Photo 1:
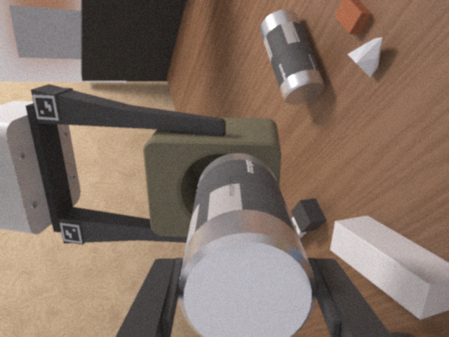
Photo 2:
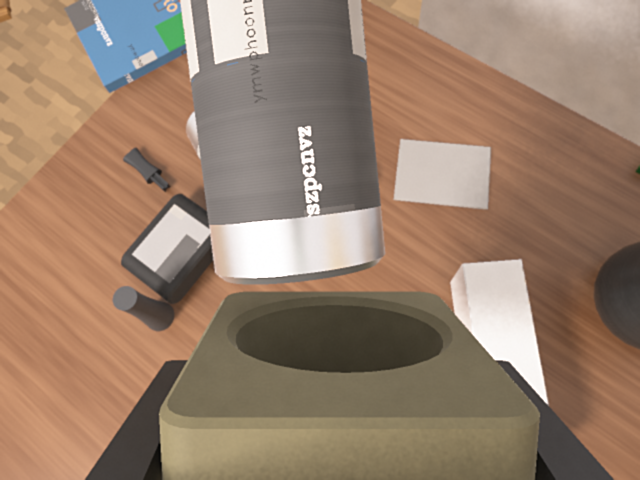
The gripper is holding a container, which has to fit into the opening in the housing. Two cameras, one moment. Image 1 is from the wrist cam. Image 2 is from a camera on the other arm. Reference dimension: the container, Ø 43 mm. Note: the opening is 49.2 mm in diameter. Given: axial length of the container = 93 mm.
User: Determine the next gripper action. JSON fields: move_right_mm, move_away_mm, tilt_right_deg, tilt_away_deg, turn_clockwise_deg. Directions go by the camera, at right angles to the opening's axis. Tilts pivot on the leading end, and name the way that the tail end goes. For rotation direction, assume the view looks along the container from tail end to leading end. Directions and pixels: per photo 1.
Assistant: {"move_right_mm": -8.5, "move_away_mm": 10.2, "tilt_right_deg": -4, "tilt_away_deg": 7, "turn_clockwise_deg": 0}

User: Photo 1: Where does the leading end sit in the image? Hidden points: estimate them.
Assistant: (237, 190)

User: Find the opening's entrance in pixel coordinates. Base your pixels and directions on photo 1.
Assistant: (221, 194)

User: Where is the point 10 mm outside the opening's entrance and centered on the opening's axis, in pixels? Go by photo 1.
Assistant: (219, 202)

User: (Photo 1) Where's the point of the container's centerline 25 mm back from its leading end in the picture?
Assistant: (239, 209)

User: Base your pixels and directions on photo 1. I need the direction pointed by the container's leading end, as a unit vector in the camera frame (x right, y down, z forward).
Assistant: [0.02, -0.30, 0.95]

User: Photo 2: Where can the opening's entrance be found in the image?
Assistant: (338, 326)

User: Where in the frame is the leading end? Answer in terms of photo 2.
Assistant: (301, 269)

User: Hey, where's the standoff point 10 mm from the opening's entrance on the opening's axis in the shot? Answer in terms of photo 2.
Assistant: (338, 286)

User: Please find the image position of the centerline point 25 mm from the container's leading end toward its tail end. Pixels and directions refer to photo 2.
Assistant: (290, 170)

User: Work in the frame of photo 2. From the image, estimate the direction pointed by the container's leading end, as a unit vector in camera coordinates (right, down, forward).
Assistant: [0.11, 0.99, 0.09]

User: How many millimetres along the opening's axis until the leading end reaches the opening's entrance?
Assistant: 12.0 mm

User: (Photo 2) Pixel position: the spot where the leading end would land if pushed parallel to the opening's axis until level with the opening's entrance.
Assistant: (301, 314)

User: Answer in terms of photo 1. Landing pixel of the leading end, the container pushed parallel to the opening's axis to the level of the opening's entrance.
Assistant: (238, 180)

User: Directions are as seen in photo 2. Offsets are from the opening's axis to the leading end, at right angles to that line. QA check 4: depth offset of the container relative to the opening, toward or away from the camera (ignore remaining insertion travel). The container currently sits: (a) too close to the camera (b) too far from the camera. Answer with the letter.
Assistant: b

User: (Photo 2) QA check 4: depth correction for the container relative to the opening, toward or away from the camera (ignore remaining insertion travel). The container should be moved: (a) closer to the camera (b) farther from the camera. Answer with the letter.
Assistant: a
